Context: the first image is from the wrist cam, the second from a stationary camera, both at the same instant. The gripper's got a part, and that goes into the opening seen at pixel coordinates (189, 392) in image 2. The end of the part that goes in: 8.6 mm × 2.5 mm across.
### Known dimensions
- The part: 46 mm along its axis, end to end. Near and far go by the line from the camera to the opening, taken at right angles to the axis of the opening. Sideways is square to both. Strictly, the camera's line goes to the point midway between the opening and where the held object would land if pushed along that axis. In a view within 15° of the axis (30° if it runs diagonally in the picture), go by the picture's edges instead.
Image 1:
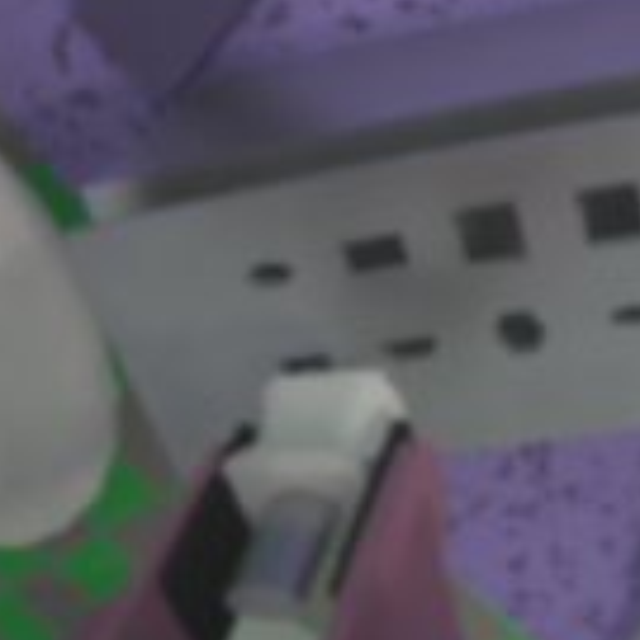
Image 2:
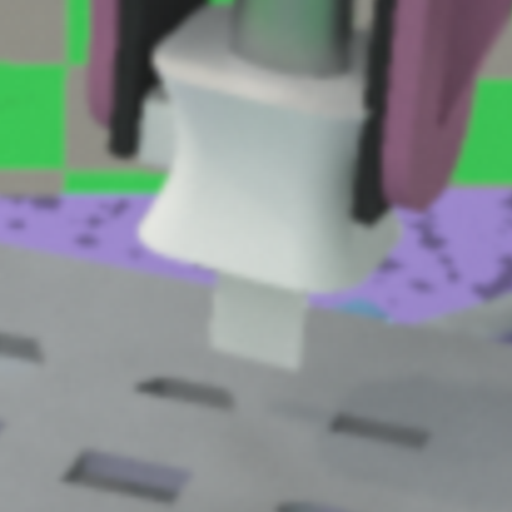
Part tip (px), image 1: (363, 376)
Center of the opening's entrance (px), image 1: (408, 350)
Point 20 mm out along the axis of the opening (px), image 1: (376, 430)
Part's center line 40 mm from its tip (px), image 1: (278, 569)
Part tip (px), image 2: (259, 354)
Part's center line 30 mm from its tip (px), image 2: (290, 47)
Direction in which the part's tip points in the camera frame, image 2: [-0.08, 0.87, 0.49]
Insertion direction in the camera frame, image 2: [-0.04, 0.86, 0.51]
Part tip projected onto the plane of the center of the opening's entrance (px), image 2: (256, 403)
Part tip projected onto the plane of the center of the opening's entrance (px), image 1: (372, 358)

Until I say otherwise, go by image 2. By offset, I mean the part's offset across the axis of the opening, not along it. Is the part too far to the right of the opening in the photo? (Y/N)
Y

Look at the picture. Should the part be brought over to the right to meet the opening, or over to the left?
left

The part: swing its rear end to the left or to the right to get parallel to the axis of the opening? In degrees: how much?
Left, 2.3°

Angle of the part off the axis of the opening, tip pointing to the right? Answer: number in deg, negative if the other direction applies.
-2.3

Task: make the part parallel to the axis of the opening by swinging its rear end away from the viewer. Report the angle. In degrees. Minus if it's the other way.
-0.8

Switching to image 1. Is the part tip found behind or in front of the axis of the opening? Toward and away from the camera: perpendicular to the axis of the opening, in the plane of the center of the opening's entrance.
Behind
